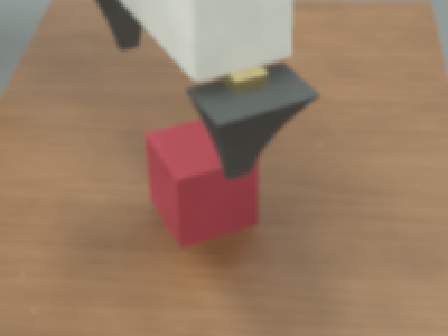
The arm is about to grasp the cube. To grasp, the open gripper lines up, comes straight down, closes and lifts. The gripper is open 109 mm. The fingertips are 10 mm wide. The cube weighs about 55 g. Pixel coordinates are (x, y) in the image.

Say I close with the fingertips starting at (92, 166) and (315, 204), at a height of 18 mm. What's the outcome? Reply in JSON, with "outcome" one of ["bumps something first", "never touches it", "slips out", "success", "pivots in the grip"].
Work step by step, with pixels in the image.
Way in: clear.
The fingers overlap it by 22 mm from their tips.
Width at the pads: 54 mm
Once gripped, the pads press on it head-on.
Weight: about 55 g
Center of mass: (201, 179), 2 mm horizontally from the middle of where it's gripped
The pads can hold that.
Answer: {"outcome": "success"}
